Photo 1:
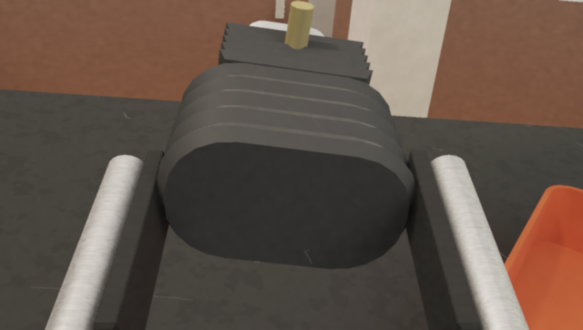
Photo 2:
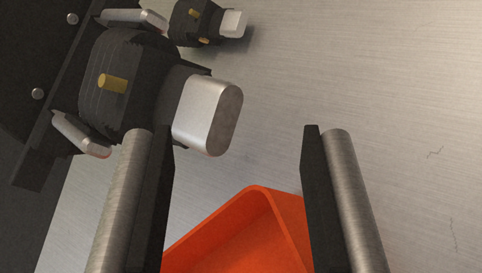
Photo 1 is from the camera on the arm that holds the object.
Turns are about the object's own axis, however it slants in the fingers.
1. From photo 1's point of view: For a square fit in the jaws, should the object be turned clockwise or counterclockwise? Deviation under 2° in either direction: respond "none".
counterclockwise
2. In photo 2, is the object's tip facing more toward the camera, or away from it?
toward
